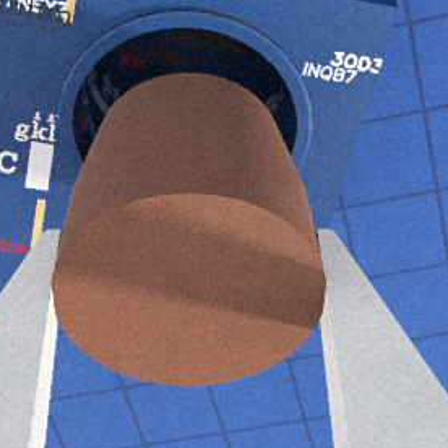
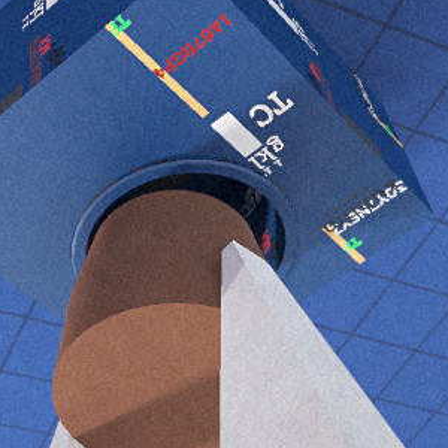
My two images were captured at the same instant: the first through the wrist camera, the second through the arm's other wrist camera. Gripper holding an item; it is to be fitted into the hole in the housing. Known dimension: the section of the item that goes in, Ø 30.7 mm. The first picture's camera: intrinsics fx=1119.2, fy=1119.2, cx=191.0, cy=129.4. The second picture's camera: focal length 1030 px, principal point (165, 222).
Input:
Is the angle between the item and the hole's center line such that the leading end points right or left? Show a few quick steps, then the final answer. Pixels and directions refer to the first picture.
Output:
Leading end at (188, 146)
20 mm back along its center line: (188, 247)
If it were straight, that would be at (184, 234)
The difference has a component of 5.0 px right
At about 8.11 px/mm, that's 5.0 / 8.11 = 0.6 mm
Its rear end leans asin(0.6 / 20) = 2° that way, so its leading end points left
So: Left

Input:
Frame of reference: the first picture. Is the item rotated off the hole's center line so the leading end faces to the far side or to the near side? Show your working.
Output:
If it were straight, the item would be seen about 33° from end-on
It's seen about 39° from end-on
Its rear end leans 39 - 33 = 6° to the far side, so its leading end points to the near side
So: Near side

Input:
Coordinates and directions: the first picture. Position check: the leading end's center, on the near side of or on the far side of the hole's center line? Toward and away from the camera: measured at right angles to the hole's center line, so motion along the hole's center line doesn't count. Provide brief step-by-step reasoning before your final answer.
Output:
The first picture: leading end at (188, 146), hole at (184, 128)
The second picture: leading end at (174, 256), hole at (186, 252)
Let g be the gap along the axis, d the offset away from the first picture's camera, and s the offset to the right in the first picture
s ≈ 0.7 mm
In the first picture it looks 2.5 mm out along the axis: 0.53 g + 0.85 d = 2.5
In the second picture it looks 0.2 mm out along the axis: 0.68 g - 0.55 d + 0.48 s = 0.2
Solving: g = 1.4 mm, d = 2.0 mm
So: Far side

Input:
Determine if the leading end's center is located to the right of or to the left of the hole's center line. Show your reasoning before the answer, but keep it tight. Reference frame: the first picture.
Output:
Leading end at (188, 146), hole at (184, 128)
Gap along the axis ≈ 1.5 mm
Pushed straight in, it lands at (188, 140)
Its miss has a component of 5.0 px right
Scale that way ≈ 7.22 px/mm
Offset = 5.0 / 7.22 = 0.7 mm
So: Right
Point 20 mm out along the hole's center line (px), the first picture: (179, 213)
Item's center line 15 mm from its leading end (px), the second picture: (175, 324)
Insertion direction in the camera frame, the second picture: [-0.10, -0.65, 0.76]
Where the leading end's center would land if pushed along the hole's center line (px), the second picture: (173, 249)

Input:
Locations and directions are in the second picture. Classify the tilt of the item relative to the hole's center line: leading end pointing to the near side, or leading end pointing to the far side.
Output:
Far side
